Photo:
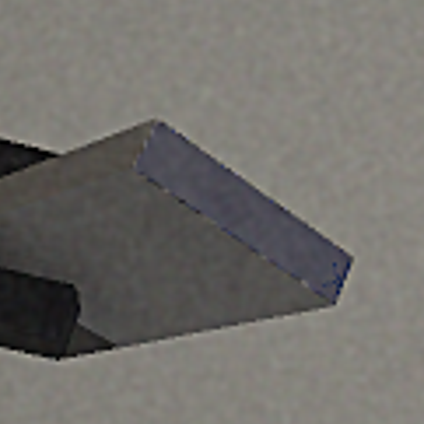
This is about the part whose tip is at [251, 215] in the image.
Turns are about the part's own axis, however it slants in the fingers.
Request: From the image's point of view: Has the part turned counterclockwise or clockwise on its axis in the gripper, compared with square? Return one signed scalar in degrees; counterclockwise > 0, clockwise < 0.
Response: -9

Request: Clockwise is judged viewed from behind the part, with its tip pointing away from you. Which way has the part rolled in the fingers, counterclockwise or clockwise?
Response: counterclockwise

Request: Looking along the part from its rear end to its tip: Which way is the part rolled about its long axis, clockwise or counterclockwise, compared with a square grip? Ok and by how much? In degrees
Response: 9° counterclockwise

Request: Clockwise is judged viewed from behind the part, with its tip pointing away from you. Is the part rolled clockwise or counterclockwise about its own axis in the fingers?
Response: counterclockwise
